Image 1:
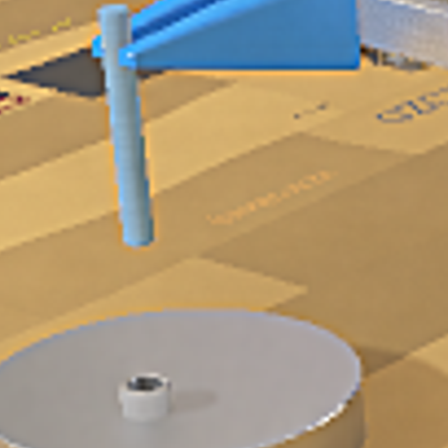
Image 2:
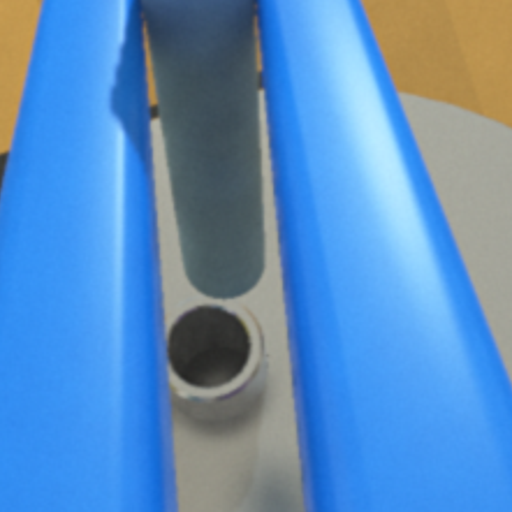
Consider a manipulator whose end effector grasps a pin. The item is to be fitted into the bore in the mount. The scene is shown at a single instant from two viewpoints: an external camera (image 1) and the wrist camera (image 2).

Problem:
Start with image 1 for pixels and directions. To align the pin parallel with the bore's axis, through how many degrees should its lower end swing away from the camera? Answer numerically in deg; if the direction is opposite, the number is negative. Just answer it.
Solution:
2
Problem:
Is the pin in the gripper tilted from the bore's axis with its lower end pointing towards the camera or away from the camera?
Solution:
towards
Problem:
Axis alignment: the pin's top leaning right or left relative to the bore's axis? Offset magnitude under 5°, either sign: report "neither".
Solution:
neither
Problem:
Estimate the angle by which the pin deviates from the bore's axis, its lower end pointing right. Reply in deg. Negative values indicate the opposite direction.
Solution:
1
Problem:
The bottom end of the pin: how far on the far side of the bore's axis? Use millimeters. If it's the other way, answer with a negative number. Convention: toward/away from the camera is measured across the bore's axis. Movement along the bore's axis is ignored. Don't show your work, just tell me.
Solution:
5.4
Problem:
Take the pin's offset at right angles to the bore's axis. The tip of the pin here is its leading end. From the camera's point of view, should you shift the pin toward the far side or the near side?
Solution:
The near side
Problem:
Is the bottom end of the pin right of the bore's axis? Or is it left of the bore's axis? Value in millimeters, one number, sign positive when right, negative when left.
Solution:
1.5
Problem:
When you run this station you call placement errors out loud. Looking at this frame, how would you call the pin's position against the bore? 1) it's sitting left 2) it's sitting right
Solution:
2
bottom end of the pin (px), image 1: x=139, y=243
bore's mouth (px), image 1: x=145, y=383
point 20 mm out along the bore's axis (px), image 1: x=138, y=303
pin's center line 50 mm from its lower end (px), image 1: x=116, y=33
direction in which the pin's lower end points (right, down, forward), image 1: [0.04, 0.94, 0.34]
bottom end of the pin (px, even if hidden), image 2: x=224, y=263
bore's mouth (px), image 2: x=208, y=346
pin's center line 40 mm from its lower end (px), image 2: x=201, y=35
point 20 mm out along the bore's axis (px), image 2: x=190, y=277
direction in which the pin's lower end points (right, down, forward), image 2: [0.01, 0.49, 0.87]
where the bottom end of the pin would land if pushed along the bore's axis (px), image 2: x=249, y=380
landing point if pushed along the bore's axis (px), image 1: x=151, y=373
